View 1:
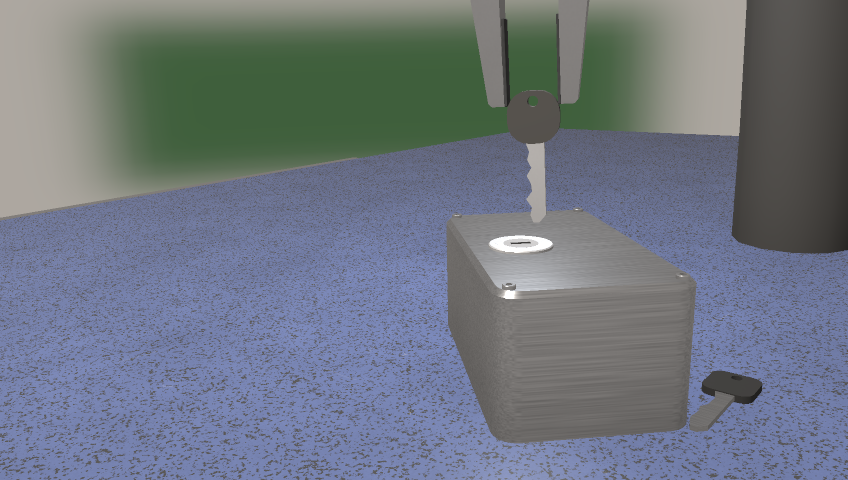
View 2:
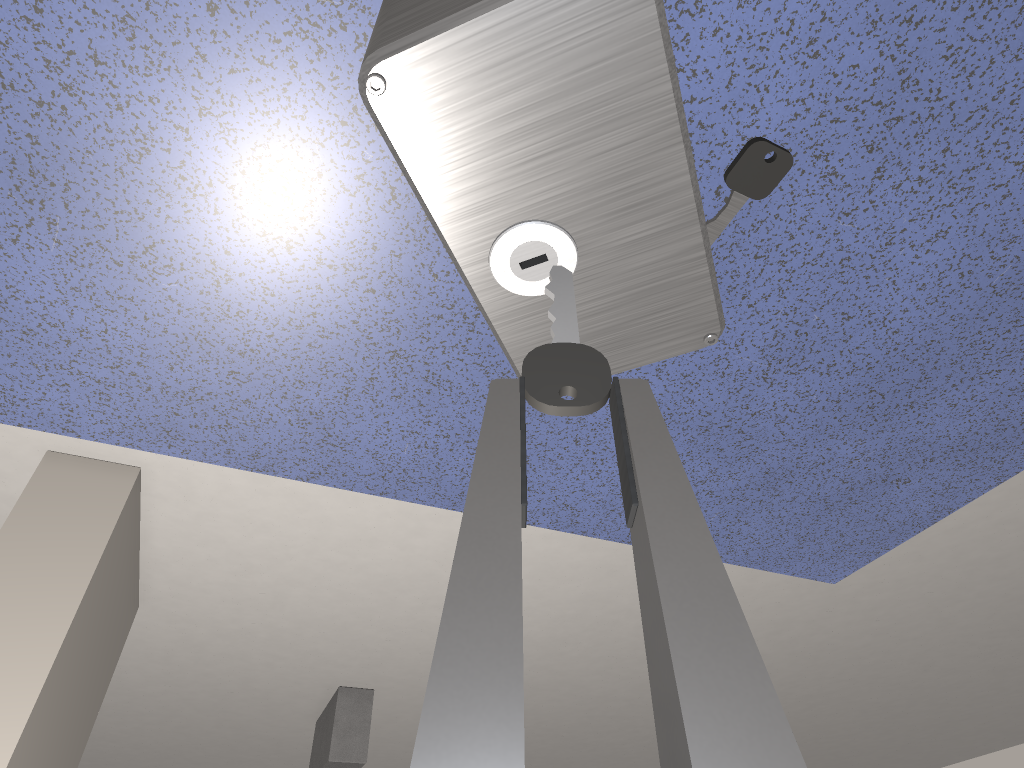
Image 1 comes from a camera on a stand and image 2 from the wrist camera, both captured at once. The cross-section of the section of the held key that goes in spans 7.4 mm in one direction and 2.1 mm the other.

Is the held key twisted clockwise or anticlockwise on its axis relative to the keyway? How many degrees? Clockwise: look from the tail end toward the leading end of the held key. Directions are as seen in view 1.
Clockwise, 21.5°
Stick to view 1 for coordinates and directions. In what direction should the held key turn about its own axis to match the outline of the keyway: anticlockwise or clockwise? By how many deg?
Anticlockwise, 21.5°
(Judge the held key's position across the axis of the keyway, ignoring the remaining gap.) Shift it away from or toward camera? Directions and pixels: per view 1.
Toward
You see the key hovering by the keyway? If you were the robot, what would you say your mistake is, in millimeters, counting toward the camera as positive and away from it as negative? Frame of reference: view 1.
-2.4 mm
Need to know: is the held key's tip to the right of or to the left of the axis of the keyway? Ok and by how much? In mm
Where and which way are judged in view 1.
Right, 5.9 mm
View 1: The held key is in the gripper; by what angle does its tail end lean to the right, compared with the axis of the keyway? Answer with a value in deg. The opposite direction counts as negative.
-2.4
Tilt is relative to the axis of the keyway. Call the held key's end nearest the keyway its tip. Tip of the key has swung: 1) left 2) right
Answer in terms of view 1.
2
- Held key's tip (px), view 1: [536, 221]
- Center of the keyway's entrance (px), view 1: [520, 243]
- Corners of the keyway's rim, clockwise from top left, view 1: [510, 242], [530, 241], [531, 243], [511, 244]
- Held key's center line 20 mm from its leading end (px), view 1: [535, 170]
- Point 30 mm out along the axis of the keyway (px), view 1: [521, 165]
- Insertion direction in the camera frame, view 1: [0.03, 0.97, 0.25]
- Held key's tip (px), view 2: [557, 268]
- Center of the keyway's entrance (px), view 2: [533, 261]
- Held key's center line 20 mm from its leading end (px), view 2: [561, 318]
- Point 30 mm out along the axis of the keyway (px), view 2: [541, 334]
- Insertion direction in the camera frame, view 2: [-0.04, -0.72, 0.69]
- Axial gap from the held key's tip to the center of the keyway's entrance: 7.8 mm
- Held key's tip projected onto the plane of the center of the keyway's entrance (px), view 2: [554, 251]
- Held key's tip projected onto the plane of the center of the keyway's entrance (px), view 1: [536, 241]
